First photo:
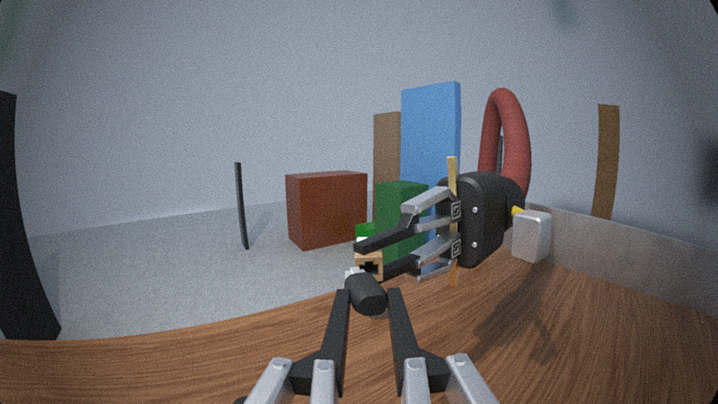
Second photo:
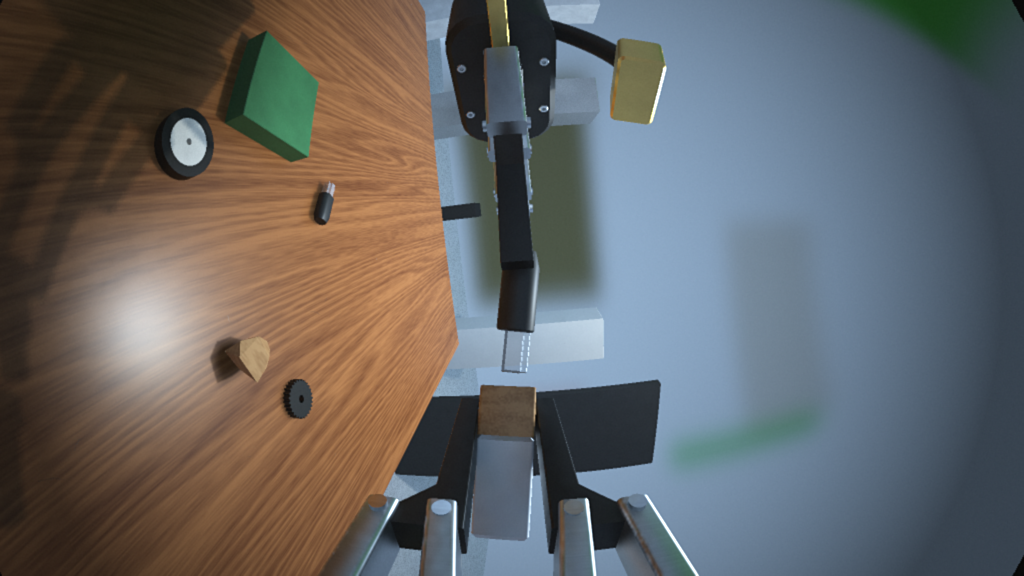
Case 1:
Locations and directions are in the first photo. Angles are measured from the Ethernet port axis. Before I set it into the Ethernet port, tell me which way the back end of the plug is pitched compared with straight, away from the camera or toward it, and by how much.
Toward the camera by 5°

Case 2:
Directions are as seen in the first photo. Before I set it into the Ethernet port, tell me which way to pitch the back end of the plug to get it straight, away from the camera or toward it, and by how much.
Away from the camera by 5°

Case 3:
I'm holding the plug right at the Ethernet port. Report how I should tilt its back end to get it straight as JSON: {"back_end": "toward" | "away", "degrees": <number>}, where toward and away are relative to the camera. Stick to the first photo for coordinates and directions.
{"back_end": "away", "degrees": 5}

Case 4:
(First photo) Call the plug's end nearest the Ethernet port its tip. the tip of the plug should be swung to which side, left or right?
right

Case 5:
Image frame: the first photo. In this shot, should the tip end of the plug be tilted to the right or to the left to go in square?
It should be tilted to the right.

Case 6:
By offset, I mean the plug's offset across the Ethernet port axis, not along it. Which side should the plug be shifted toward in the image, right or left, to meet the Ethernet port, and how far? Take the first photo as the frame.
Right, 9.1 mm

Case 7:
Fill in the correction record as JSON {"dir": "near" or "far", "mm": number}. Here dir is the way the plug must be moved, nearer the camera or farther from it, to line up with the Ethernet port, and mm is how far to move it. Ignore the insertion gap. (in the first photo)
{"dir": "near", "mm": 0.9}

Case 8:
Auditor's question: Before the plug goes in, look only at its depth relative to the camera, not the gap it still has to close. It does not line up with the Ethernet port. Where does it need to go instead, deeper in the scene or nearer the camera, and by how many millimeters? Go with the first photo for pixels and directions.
Nearer the camera, 0.9 mm
